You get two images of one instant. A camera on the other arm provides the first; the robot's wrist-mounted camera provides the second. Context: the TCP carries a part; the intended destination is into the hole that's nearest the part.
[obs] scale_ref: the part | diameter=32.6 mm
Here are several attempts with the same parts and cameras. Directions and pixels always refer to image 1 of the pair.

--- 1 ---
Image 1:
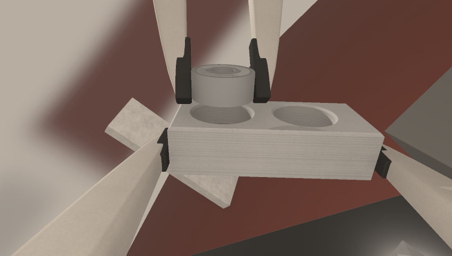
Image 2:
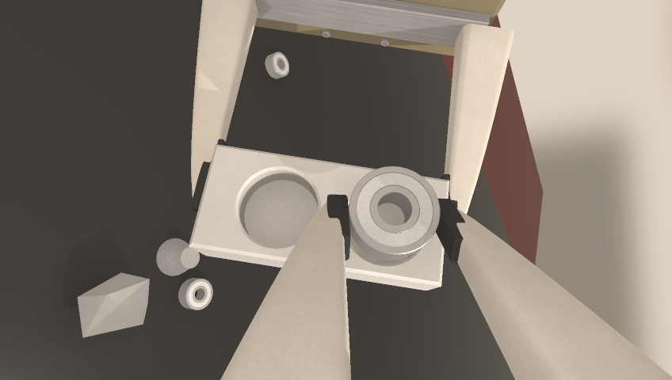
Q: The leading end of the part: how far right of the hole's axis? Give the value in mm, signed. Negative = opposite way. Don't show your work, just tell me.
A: 0.0

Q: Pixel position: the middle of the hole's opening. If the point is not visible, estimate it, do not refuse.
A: (222,111)

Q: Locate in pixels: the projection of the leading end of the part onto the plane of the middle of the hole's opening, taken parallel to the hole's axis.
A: (222,111)

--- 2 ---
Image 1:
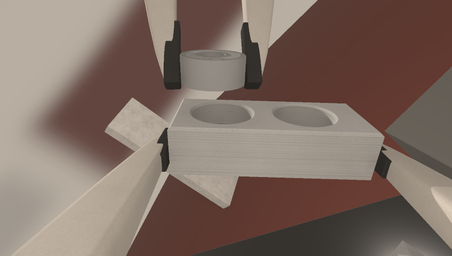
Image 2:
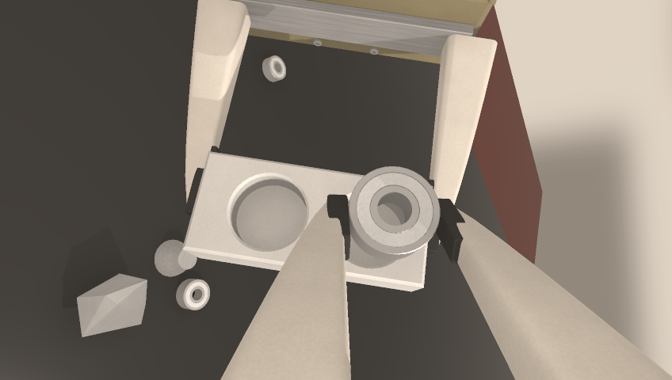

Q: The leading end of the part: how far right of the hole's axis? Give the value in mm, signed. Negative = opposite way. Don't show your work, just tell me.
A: -5.1

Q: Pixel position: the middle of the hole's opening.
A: (222,111)

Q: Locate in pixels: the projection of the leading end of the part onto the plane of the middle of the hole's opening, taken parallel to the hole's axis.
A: (212,111)
